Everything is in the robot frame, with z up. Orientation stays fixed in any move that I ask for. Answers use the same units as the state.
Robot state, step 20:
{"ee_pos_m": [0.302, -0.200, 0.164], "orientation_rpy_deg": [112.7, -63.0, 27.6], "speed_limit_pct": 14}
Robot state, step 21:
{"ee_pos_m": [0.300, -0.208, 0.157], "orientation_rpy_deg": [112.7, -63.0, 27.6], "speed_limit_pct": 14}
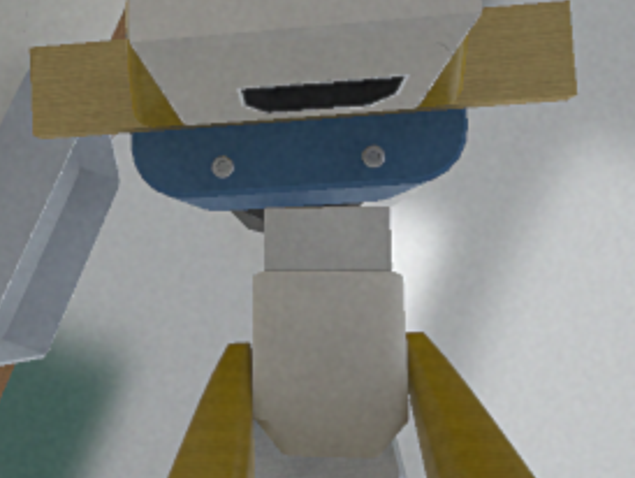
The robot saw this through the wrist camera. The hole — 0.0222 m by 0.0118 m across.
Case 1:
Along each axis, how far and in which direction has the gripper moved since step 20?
[-0.002, -0.008, -0.007]

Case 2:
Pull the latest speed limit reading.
14%
